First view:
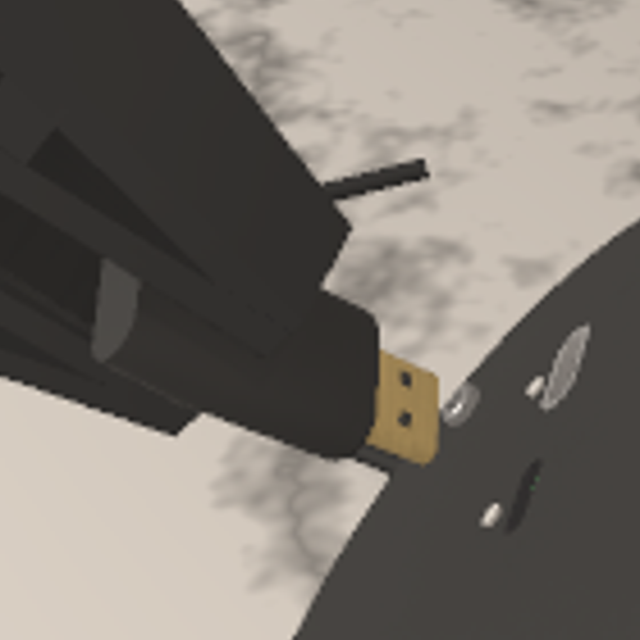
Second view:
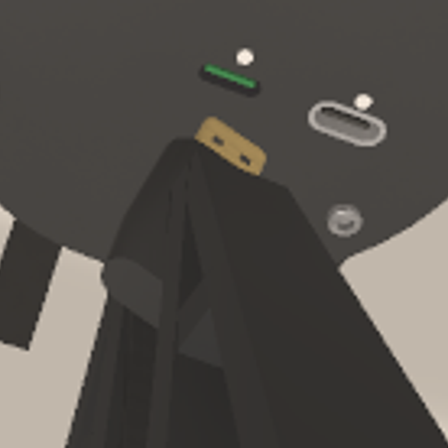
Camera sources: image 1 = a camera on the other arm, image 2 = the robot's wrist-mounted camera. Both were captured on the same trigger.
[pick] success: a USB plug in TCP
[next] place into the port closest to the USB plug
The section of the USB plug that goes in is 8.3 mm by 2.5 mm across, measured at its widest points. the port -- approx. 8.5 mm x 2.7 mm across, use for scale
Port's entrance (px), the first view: (523, 496)
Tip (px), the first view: (430, 419)
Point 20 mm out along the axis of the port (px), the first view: (316, 352)
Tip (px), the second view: (234, 140)
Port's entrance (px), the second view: (230, 80)
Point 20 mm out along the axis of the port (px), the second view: (237, 198)
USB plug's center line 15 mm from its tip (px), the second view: (191, 226)
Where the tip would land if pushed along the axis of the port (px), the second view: (231, 85)
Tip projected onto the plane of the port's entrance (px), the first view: (529, 489)

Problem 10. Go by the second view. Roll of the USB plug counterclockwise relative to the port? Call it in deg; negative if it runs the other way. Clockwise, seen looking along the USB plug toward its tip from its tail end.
-3

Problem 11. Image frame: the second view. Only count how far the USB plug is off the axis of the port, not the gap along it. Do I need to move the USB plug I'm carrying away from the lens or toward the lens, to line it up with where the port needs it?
I need to move it toward the lens.

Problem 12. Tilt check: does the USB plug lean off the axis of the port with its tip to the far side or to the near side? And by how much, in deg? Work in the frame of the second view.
5 degrees to the far side

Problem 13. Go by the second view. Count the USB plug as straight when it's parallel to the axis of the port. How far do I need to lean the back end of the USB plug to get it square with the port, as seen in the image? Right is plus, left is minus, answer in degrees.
19°

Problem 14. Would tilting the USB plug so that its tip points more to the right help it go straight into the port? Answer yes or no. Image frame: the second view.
no
